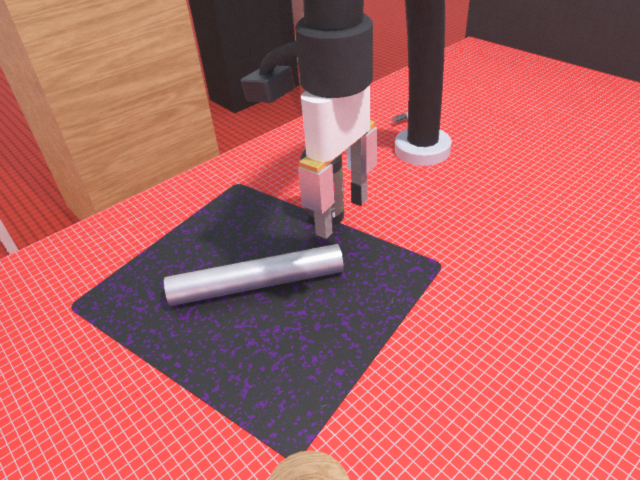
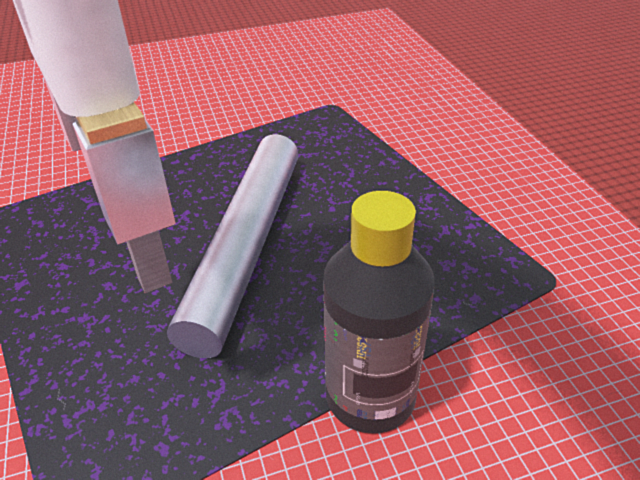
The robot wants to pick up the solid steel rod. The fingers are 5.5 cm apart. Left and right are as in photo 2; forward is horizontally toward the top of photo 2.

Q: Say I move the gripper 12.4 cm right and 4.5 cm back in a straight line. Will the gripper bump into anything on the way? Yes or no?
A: Yes
